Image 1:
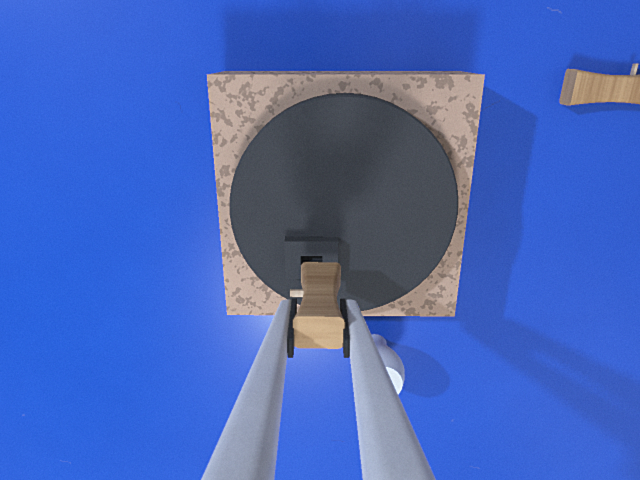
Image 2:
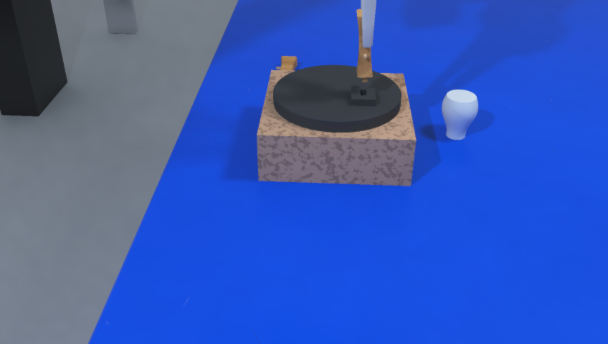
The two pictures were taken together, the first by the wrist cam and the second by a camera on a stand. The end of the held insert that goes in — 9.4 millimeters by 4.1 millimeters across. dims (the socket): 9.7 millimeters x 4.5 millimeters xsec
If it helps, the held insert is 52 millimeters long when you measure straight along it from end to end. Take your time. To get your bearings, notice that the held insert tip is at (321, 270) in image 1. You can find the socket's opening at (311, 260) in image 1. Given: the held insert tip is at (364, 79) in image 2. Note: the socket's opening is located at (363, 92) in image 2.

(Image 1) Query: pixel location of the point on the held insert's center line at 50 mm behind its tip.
(318, 329)

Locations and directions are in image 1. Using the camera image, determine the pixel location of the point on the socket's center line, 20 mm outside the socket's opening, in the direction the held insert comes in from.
(310, 281)

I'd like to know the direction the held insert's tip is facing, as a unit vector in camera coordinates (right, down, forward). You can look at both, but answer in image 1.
[0.02, -0.33, 0.95]

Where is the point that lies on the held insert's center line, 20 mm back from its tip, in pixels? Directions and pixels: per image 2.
(364, 54)

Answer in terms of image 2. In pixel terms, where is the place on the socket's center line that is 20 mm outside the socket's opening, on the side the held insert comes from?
(364, 67)

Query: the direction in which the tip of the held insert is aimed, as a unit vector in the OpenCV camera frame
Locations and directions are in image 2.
[0.04, 0.84, 0.55]

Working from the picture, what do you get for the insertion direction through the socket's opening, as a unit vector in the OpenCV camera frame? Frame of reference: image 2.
[-0.01, 0.84, 0.54]

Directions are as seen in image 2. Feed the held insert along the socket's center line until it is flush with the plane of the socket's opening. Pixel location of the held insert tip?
(363, 90)

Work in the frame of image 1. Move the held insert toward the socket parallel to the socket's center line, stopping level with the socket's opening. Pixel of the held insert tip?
(321, 261)

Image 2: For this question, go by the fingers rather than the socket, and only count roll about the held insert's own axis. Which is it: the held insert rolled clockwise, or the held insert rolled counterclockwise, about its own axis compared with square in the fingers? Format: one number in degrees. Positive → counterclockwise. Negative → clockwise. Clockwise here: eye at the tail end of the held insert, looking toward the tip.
0

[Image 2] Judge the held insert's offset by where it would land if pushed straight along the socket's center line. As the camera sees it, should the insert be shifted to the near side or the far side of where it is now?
the near side

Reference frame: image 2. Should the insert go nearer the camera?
Yes

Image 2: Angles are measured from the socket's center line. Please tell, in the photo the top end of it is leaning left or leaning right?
left
